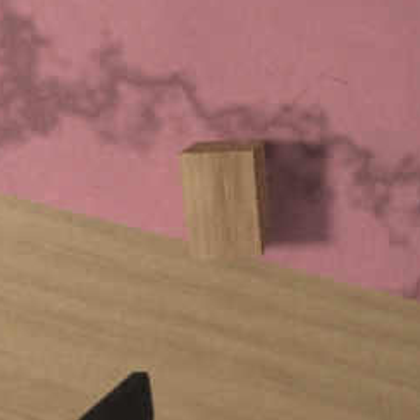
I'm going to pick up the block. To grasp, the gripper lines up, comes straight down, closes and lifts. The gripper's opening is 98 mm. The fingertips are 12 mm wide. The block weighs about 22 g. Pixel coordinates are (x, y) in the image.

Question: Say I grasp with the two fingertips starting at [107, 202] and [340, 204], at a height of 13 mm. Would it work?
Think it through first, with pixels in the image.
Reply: Way in: clear.
The fingers overlap it by 16 mm from their tips.
Width at the pads: 28 mm
Once gripped, the pads press on it head-on.
Weight: about 22 g
Center of mass: [228, 197], 3 mm horizontally from the middle of where it's gripped
The pads can hold that.
Answer: Yes.
